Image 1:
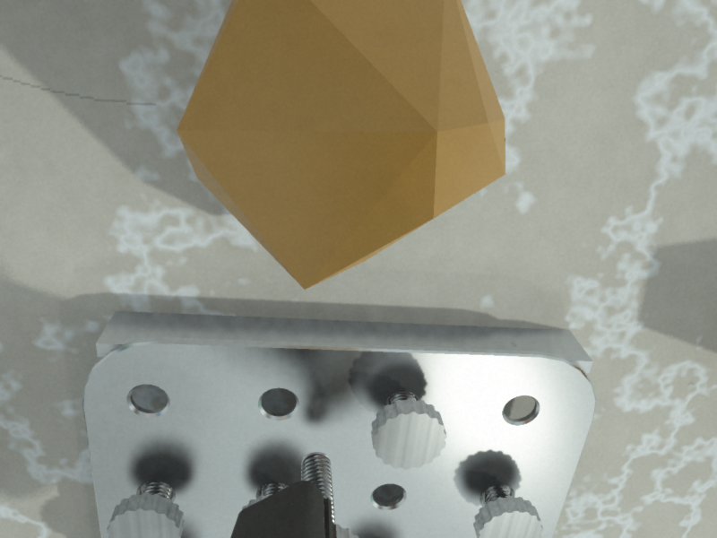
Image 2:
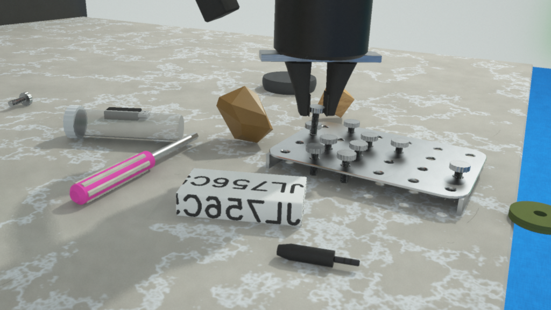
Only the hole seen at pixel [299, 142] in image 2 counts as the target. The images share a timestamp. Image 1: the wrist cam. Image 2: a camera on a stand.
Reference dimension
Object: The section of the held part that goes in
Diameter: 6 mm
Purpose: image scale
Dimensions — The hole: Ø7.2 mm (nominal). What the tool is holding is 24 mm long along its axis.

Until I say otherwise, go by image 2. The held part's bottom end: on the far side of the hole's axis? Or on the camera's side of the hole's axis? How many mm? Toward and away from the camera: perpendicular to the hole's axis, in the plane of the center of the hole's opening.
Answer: far side, 3.7 mm

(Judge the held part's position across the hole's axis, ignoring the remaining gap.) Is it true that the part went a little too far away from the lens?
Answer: Yes

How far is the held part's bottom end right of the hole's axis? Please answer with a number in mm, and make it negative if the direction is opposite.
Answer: +11.1

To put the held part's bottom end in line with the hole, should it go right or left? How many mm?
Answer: left, 11.1 mm
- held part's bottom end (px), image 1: [316, 461]
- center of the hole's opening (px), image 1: [278, 404]
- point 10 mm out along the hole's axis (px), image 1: [275, 439]
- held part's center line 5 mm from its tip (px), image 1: [316, 481]
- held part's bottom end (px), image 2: [313, 133]
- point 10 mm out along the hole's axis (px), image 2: [300, 131]
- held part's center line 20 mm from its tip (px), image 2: [316, 110]
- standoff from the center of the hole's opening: 6.9 mm
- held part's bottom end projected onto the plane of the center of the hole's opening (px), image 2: [313, 141]
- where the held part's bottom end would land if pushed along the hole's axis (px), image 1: [315, 437]
